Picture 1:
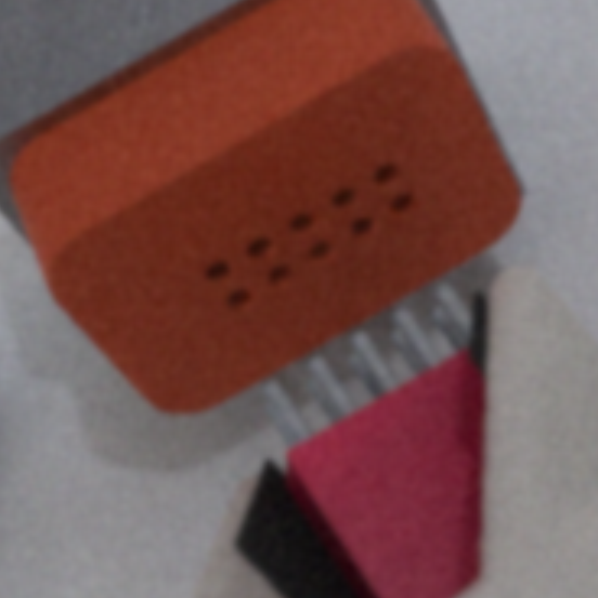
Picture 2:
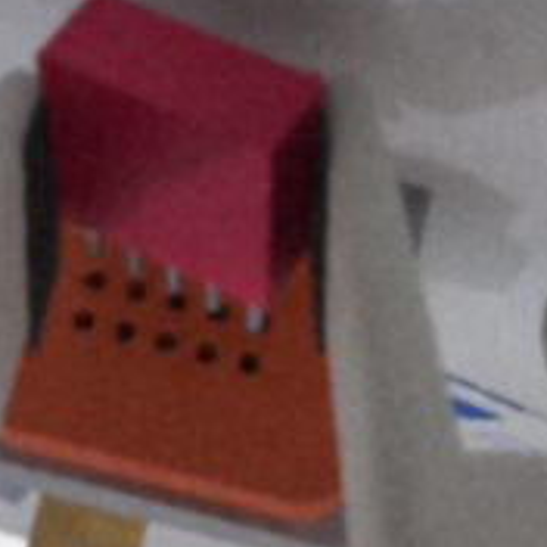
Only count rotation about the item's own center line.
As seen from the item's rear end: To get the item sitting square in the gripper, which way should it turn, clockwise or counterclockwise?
counterclockwise
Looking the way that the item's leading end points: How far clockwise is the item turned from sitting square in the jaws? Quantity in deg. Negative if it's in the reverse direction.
29
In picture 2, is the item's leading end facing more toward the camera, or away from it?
away
